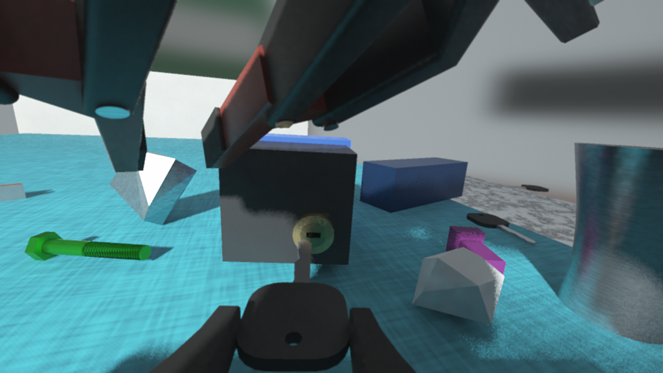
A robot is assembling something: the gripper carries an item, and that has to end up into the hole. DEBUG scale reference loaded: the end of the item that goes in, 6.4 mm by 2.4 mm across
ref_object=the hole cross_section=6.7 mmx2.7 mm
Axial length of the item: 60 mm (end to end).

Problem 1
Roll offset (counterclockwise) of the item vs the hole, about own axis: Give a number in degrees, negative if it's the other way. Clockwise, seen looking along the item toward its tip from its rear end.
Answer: 0

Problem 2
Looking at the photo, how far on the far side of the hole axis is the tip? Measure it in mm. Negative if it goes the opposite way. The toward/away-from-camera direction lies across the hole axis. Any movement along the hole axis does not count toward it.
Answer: 0.4

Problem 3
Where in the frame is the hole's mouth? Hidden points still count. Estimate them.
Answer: [313, 235]

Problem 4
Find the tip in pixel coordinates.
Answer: [304, 242]

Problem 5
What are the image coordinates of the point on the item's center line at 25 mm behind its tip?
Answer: [300, 274]

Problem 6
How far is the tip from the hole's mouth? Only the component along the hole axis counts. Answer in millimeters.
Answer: 7.1 mm

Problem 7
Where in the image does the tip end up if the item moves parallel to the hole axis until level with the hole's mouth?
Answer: [305, 235]

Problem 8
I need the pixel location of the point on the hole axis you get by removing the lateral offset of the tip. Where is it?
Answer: [313, 241]

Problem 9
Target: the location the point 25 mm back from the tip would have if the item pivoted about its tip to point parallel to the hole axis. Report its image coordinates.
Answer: [300, 274]
